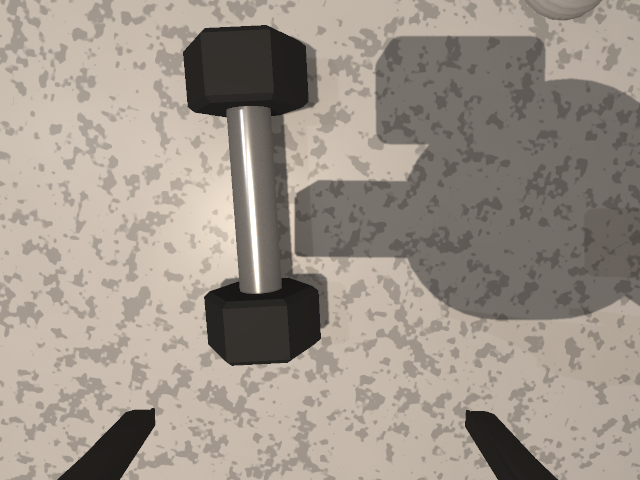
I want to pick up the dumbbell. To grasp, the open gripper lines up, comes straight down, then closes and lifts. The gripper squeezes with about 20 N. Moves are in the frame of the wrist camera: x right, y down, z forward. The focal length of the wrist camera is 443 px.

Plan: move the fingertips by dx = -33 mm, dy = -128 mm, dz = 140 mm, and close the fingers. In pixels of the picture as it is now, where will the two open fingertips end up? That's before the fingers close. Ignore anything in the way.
(191, 75) and (319, 77)

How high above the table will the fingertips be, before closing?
30 mm

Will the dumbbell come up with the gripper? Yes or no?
No

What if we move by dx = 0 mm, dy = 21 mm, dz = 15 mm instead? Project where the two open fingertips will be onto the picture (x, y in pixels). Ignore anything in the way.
(176, 477) and (446, 478)

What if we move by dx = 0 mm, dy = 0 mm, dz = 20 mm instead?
(183, 386) and (441, 388)
